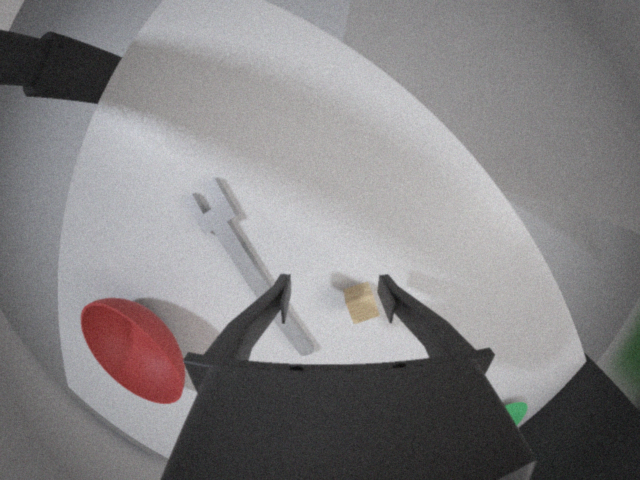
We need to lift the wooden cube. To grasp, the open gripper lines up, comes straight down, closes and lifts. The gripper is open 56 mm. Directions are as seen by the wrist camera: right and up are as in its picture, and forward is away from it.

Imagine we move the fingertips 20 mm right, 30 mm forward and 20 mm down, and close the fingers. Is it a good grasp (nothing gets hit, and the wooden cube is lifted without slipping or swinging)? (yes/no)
yes
